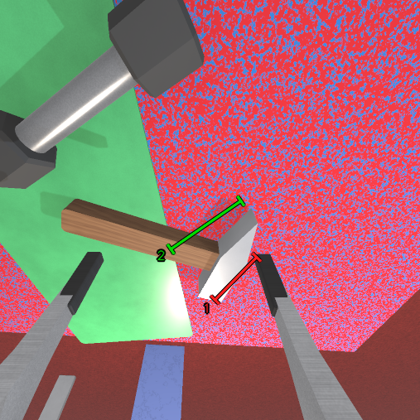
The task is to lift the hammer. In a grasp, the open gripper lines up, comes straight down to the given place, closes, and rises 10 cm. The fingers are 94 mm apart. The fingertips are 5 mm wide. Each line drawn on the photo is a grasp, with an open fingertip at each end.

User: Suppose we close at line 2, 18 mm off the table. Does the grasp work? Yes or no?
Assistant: No
